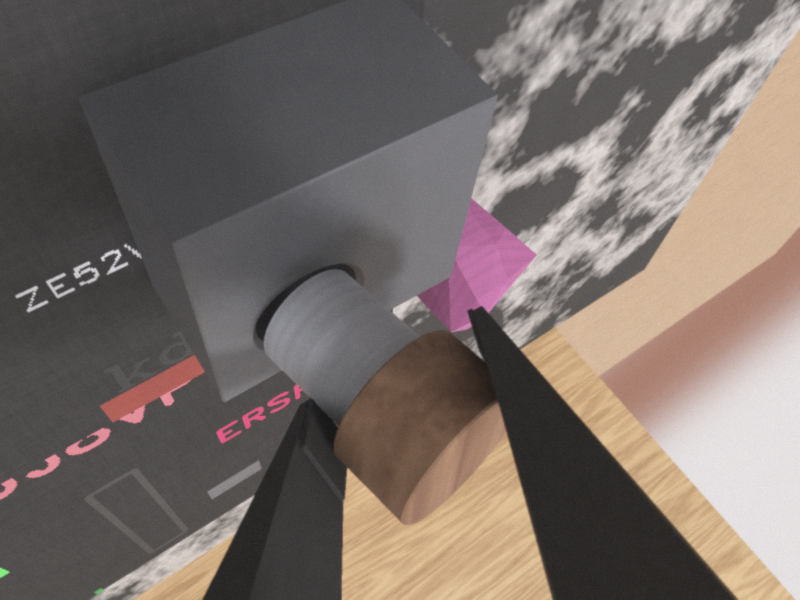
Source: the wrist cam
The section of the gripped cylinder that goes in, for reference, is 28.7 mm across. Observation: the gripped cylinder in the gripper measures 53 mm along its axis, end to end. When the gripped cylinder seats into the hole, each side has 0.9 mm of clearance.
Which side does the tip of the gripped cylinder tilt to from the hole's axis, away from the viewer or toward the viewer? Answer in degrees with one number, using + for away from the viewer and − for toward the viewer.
2
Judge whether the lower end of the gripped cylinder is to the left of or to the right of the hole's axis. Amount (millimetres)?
left, 1.2 mm
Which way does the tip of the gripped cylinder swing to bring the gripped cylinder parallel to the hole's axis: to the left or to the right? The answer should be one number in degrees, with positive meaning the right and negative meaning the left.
11
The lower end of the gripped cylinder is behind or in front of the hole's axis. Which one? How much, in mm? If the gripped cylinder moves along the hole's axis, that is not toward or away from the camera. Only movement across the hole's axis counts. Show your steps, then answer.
Tip at (309, 316), hole at (310, 309)
Gap along the axis ≈ 4.1 mm
Pushed straight in, it lands at (301, 304)
Its miss has a component of 9.4 px toward the viewer
Scale that way ≈ 1.76 px/mm
Offset = 9.4 / 1.76 = 5.3 mm
Final answer: in front, 5.3 mm
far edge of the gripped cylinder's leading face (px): (324, 336)
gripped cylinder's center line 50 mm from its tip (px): (454, 449)
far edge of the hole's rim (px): (324, 329)
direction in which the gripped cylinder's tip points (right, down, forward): [-0.70, -0.59, 0.40]
